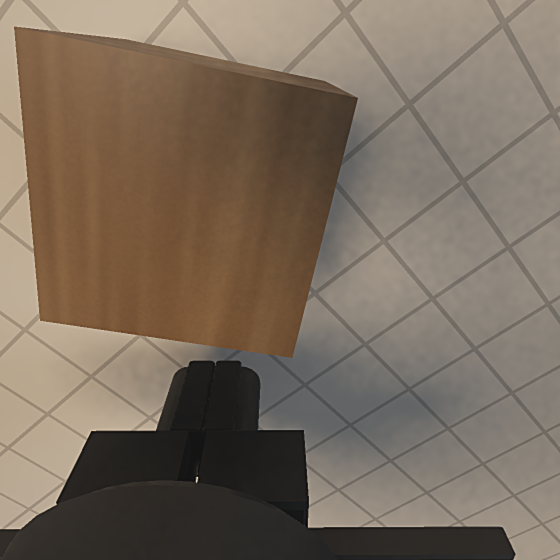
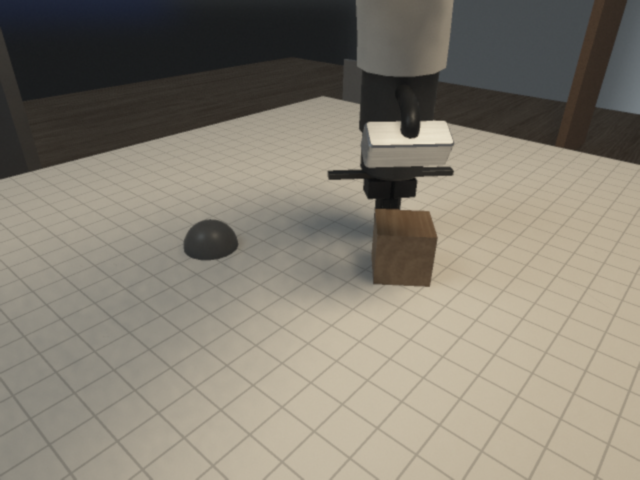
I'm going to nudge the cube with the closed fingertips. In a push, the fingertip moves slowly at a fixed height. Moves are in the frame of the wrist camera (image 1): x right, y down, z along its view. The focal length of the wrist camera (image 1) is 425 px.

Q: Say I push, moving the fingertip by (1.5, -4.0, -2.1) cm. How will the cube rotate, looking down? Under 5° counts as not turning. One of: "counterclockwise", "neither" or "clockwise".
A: counterclockwise
